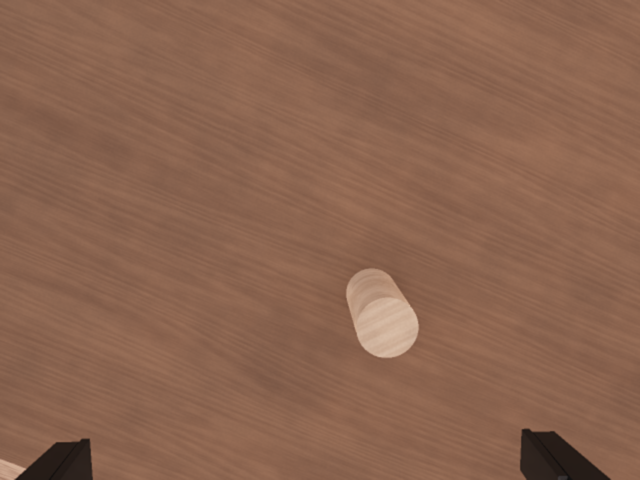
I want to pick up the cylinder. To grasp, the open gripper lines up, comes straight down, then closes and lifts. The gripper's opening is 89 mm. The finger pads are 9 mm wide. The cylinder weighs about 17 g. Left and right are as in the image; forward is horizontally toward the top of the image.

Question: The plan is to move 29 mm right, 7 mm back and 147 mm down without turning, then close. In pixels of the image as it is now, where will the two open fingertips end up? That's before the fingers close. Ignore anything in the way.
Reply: [270, 306] and [467, 303]

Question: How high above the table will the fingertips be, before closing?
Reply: 27 mm

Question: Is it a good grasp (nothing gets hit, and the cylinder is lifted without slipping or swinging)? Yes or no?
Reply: Yes

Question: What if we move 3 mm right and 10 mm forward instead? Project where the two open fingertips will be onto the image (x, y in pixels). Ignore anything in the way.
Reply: [105, 412] and [538, 403]
